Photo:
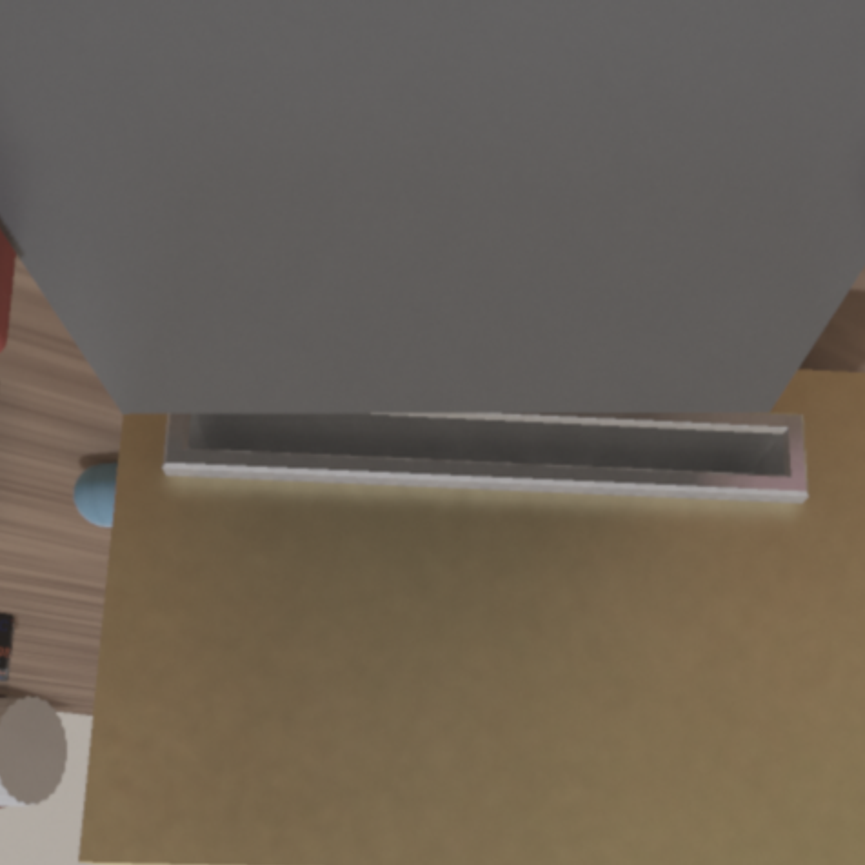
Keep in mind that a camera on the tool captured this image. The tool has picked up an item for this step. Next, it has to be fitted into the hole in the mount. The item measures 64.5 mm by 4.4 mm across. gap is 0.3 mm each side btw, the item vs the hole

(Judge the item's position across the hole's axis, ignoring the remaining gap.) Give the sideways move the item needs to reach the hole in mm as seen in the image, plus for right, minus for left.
+5 mm
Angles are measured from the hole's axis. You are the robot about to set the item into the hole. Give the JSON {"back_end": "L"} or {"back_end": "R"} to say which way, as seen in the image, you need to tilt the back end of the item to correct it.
{"back_end": "R"}
